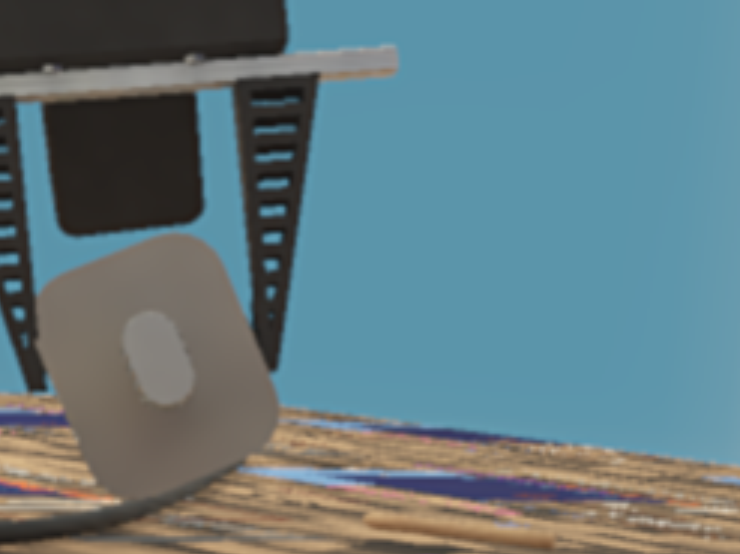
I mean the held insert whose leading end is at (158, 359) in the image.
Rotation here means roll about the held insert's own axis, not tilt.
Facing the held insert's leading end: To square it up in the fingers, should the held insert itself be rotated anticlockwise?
no
